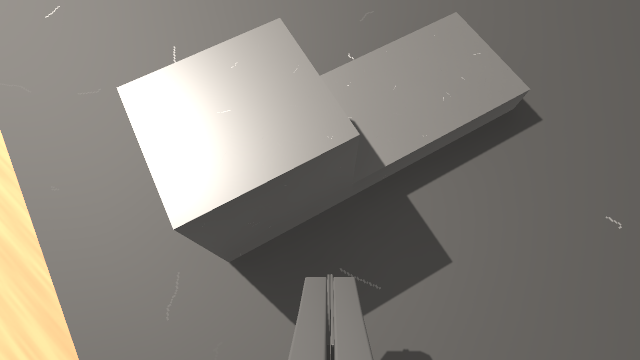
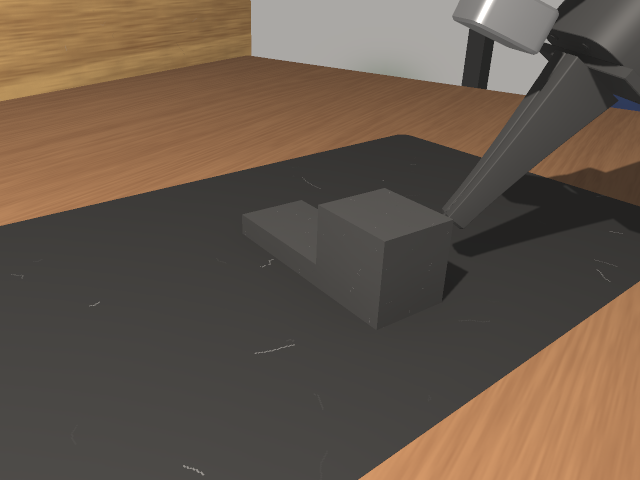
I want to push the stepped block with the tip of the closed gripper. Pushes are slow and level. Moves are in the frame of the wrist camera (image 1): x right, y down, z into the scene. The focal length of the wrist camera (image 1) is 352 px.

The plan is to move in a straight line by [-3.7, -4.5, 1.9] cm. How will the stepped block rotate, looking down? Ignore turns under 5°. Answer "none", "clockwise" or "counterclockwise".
clockwise

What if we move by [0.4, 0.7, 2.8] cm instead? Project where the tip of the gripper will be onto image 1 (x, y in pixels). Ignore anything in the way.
[338, 288]
